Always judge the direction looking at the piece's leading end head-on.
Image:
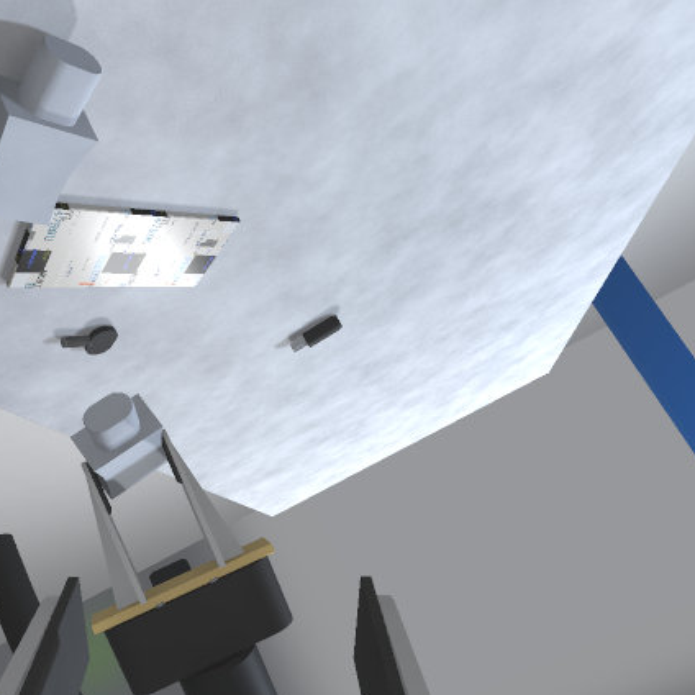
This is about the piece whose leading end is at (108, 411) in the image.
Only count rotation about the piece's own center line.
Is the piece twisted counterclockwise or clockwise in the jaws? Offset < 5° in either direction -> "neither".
counterclockwise
